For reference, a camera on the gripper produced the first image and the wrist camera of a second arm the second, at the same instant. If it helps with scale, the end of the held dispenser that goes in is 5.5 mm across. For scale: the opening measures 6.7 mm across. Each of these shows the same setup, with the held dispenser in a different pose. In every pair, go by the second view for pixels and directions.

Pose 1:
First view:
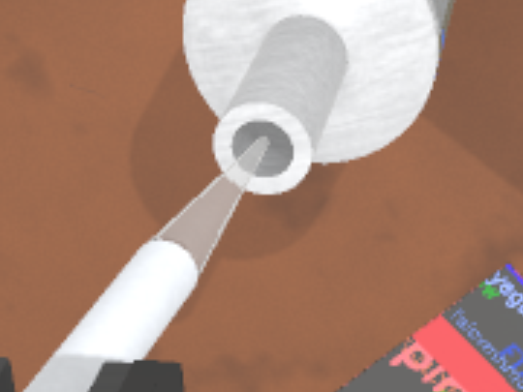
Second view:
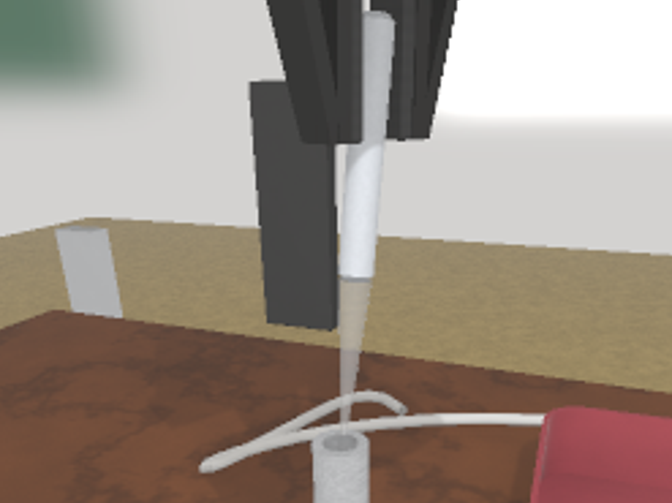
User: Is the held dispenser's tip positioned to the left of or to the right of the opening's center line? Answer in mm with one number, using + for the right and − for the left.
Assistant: 0.6

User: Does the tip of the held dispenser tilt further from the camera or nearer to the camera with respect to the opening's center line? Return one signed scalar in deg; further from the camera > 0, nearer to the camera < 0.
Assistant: -5.3

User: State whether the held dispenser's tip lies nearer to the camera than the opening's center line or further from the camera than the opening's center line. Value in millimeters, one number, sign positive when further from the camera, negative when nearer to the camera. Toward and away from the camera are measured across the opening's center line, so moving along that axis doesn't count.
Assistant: -2.3

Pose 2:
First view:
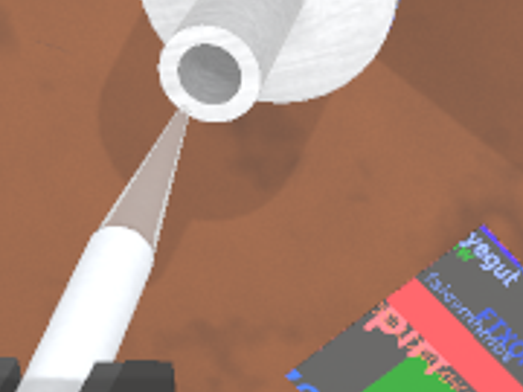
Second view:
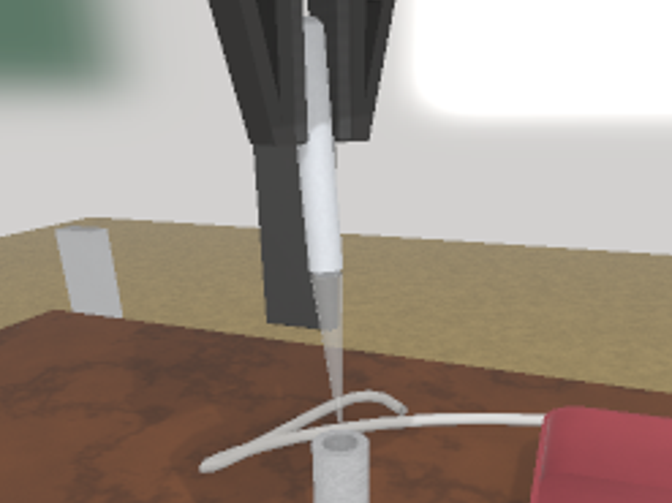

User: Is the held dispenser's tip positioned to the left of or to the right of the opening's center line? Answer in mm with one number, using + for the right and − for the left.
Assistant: 0.1

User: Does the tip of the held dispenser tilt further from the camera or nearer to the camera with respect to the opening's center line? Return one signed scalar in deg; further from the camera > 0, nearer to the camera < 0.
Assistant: -3.3

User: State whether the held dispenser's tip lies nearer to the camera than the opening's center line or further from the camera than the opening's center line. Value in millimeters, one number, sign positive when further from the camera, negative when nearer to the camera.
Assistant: 3.8
